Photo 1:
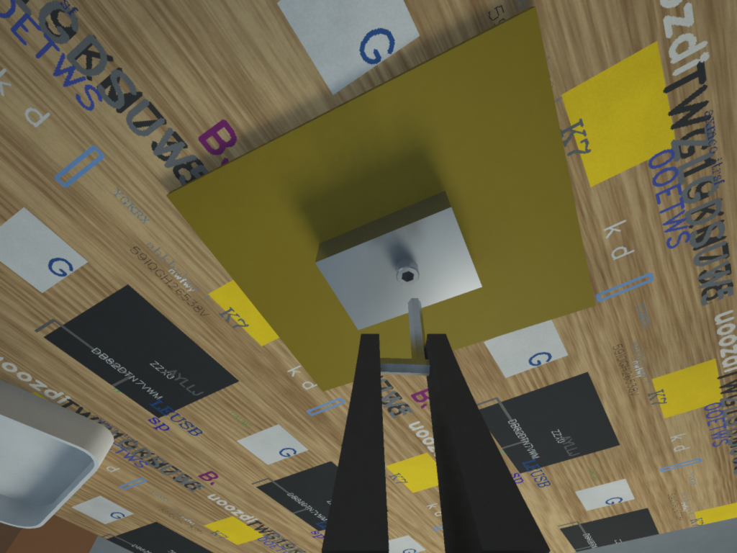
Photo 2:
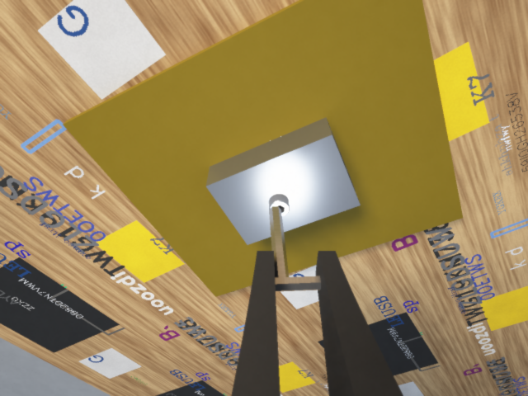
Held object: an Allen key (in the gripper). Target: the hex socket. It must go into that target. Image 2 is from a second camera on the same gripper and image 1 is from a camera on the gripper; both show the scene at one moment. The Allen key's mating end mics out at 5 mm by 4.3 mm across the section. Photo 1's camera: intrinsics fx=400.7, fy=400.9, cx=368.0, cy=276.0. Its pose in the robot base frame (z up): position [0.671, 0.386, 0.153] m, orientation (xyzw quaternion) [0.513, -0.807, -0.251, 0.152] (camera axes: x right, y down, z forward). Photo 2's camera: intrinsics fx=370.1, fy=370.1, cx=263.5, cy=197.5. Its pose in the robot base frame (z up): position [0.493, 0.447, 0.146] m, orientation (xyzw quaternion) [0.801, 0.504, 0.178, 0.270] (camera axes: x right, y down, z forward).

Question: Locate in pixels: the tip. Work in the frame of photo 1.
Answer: (414, 302)
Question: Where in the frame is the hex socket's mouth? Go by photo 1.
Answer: (407, 276)
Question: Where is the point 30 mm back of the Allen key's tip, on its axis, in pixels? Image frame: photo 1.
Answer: (419, 355)
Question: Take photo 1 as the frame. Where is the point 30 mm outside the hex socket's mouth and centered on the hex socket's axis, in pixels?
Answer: (414, 328)
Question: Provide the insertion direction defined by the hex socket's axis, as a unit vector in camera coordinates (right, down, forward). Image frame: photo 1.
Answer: [0.01, -0.56, 0.83]
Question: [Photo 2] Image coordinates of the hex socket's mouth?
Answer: (279, 209)
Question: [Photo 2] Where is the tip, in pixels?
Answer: (275, 209)
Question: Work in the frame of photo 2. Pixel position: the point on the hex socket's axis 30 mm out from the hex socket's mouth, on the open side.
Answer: (283, 262)
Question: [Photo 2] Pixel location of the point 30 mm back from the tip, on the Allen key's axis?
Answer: (281, 271)
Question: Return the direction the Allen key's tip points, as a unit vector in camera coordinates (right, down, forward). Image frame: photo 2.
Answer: [-0.05, -0.67, 0.74]
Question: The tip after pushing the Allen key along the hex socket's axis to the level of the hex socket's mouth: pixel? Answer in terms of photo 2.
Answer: (274, 197)
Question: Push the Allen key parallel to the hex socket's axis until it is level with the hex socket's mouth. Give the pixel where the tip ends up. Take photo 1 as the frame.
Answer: (412, 290)
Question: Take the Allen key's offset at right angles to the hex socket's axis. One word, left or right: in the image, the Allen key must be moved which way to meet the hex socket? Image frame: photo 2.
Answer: right
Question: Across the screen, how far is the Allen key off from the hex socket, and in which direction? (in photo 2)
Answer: 1.8 mm to the left
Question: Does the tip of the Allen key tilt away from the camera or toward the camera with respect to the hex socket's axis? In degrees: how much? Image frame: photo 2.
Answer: toward, 4 degrees
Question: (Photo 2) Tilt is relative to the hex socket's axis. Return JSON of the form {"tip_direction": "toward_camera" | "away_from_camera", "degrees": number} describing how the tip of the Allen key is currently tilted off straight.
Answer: {"tip_direction": "toward_camera", "degrees": 4}
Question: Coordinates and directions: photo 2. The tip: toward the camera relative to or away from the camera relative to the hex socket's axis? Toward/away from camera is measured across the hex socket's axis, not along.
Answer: toward
